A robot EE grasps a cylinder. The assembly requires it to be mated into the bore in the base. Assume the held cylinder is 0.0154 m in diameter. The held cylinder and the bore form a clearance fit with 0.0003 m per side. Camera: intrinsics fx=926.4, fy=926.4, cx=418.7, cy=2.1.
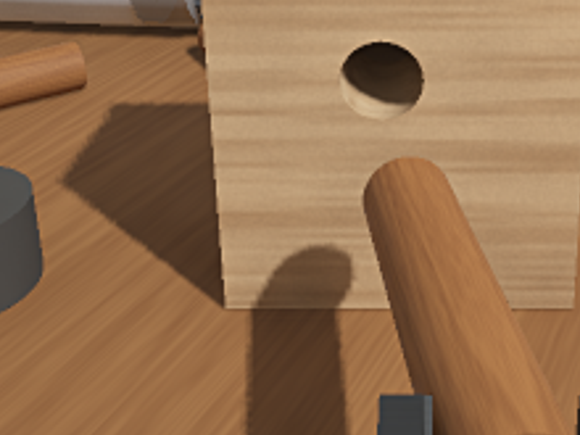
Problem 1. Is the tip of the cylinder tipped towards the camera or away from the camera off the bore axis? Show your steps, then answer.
Tip at (406, 197)
50 mm back along its center line: (476, 382)
If it were straight, that would be at (402, 411)
The difference has a component of 27.7 px towards the camera
At about 6.69 px/mm, that's 27.7 / 6.69 = 4.1 mm
Its rear end leans asin(4.1 / 50) = 5° that way, so its tip points away from the camera
=> Away

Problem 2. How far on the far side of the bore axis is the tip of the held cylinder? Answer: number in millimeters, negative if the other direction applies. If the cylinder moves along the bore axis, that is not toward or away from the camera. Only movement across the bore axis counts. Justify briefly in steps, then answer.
Tip at (406, 197), bore at (381, 81)
Gap along the axis ≈ 20.0 mm
Pushed straight in, it lands at (408, 143)
Its miss has a component of 61.4 px away from the camera
Scale that way ≈ 4.77 px/mm
Offset = 61.4 / 4.77 = 12.9 mm
=> +12.9

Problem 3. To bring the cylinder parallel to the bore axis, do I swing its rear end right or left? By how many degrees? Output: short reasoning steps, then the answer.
Tip at (406, 197)
50 mm back along its center line: (476, 382)
If it were straight, that would be at (402, 411)
The difference has a component of 72.7 px right
At about 8.23 px/mm, that's 72.7 / 8.23 = 8.8 mm
Its rear end leans asin(8.8 / 50) = 10° that way, so its tip points left
=> Left, 10°

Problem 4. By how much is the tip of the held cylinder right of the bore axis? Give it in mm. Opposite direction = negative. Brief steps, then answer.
Tip at (406, 197), bore at (381, 81)
Gap along the axis ≈ 20.0 mm
Pushed straight in, it lands at (408, 143)
Its miss has a component of 29.9 px right
Scale that way ≈ 5.24 px/mm
Offset = 29.9 / 5.24 = 5.7 mm
=> +5.7
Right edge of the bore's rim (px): (423, 83)
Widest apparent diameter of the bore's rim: 85 px
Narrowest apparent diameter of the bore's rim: 77 px
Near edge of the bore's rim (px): (383, 41)
